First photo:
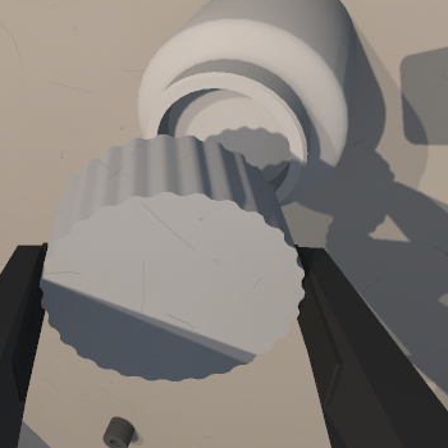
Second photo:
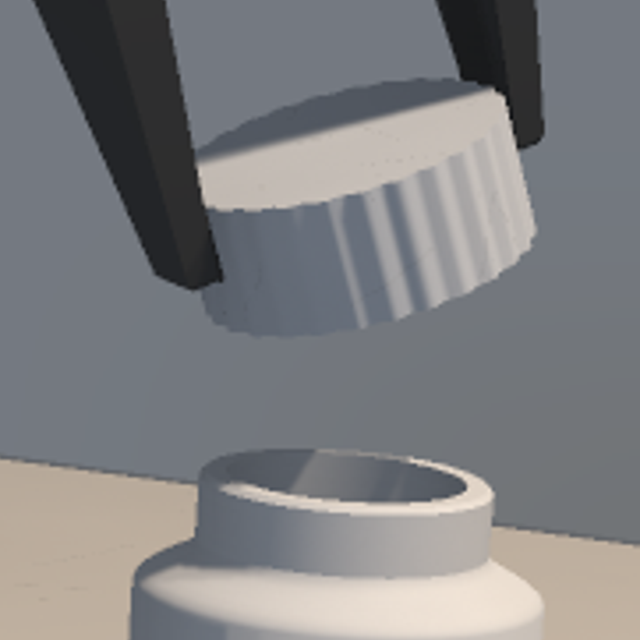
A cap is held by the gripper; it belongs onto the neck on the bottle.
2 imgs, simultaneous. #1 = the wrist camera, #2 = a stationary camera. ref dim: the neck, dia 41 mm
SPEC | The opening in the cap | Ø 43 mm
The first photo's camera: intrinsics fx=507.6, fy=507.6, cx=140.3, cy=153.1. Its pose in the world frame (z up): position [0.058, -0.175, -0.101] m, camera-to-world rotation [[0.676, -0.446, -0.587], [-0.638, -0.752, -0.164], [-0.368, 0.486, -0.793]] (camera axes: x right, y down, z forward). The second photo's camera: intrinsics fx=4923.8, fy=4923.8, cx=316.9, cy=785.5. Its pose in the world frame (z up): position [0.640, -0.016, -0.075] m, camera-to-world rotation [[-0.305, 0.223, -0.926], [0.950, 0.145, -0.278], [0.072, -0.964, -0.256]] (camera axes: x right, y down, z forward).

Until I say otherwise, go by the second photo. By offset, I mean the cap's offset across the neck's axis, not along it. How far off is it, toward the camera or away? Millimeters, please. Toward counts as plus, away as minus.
-6 mm

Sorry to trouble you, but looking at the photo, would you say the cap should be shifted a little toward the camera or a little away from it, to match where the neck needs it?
toward

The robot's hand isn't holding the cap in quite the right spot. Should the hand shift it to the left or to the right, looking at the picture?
It should shift it to the left.

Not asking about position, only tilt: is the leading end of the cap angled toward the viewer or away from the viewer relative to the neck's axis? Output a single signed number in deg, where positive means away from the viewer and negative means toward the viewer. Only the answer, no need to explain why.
11.2

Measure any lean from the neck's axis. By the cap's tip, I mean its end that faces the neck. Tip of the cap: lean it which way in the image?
Left

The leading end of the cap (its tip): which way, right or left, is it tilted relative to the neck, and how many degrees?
Right, 17.8°
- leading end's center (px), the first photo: [167, 232]
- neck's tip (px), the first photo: [220, 151]
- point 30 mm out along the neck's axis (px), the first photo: [184, 223]
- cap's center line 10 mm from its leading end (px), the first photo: [169, 265]
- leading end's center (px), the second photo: [370, 267]
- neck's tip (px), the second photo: [347, 477]
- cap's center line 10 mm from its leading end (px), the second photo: [352, 200]
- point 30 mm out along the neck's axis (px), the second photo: [363, 262]
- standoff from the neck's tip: 29 mm
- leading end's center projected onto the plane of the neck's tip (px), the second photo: [354, 469]
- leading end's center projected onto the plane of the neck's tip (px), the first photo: [204, 164]
